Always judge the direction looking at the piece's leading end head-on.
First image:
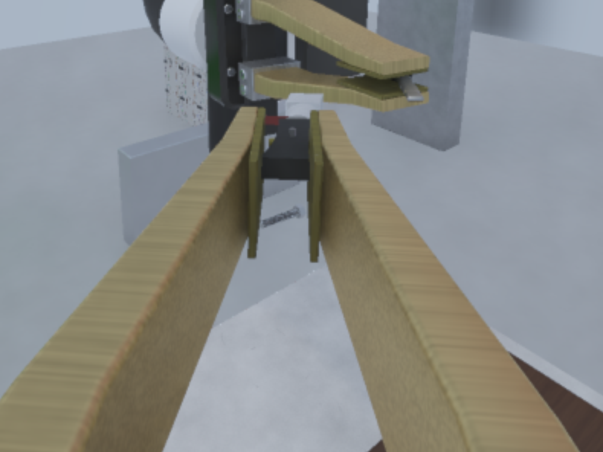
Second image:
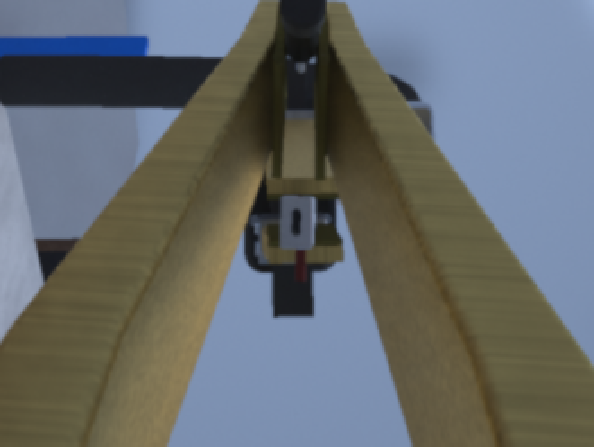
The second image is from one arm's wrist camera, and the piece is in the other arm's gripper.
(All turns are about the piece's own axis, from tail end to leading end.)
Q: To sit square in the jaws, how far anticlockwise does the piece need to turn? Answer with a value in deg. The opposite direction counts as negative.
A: 2.9

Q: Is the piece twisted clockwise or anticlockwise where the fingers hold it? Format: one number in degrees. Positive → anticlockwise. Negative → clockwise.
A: -2.9
